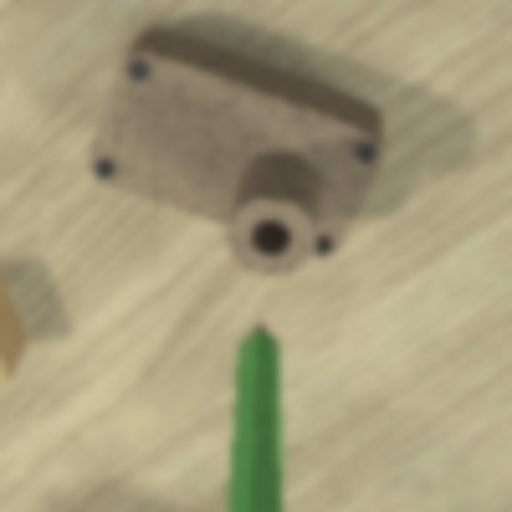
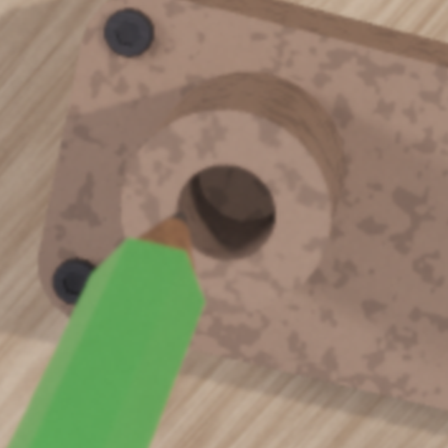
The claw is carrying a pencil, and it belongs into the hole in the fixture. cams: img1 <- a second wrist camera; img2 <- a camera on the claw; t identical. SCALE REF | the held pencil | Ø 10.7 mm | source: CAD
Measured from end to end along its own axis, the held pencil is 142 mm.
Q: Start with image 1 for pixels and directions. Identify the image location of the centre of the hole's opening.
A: (270, 238)
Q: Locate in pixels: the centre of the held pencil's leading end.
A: (260, 324)
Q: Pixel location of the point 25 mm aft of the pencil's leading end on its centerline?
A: (259, 364)
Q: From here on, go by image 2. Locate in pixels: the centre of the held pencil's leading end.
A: (180, 215)
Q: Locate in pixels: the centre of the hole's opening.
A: (226, 212)
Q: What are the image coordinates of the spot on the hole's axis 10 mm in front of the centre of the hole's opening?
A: (217, 230)
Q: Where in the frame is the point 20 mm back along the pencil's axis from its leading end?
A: (143, 301)
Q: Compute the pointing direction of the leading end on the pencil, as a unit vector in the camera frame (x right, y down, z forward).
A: [0.00, -0.47, 0.88]
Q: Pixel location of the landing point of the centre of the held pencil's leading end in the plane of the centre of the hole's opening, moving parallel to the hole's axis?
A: (215, 158)
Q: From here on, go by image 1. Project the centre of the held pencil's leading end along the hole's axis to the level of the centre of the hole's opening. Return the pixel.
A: (272, 259)
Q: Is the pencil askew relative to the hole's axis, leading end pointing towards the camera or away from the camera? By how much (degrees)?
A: 12 degrees away
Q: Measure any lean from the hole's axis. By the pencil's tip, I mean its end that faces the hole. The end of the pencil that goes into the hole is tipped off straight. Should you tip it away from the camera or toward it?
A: toward
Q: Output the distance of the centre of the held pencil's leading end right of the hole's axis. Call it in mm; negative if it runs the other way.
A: +1.3
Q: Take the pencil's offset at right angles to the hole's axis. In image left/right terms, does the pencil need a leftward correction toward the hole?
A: Yes
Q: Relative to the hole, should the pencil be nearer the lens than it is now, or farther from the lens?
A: Nearer
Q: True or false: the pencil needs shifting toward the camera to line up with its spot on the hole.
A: True
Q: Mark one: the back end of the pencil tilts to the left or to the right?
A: right
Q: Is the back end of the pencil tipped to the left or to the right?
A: right
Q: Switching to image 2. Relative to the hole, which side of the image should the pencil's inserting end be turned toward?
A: Left
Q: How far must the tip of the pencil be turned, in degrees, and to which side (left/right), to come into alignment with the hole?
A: 4 degrees, left
